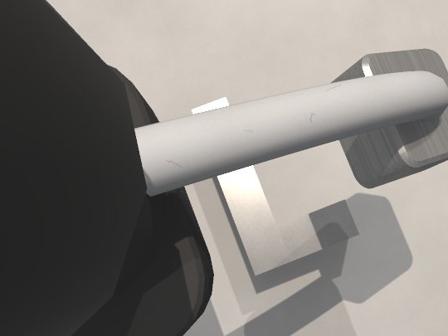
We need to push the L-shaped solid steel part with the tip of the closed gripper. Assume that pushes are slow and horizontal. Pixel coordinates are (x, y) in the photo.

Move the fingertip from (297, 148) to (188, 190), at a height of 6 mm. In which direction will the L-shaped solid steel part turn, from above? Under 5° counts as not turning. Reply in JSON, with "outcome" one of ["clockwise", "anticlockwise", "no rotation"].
{"outcome": "anticlockwise"}

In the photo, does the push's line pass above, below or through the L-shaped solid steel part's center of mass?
Above it

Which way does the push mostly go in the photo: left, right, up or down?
left
